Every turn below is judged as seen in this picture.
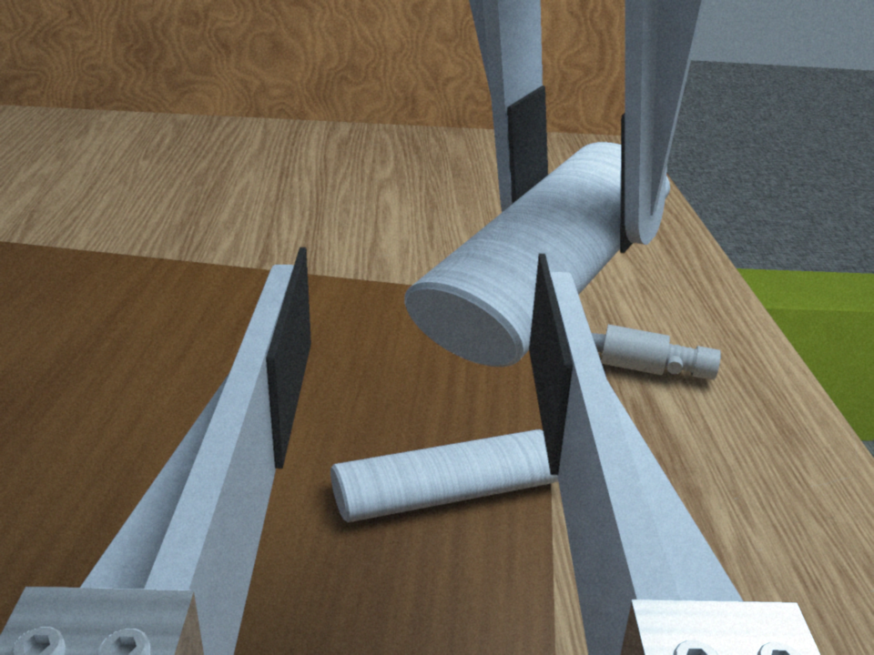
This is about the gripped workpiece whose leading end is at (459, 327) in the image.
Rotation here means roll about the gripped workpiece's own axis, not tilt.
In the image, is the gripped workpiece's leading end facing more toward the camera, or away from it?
toward
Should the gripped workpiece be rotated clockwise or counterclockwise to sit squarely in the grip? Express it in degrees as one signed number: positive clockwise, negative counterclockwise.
-16.0
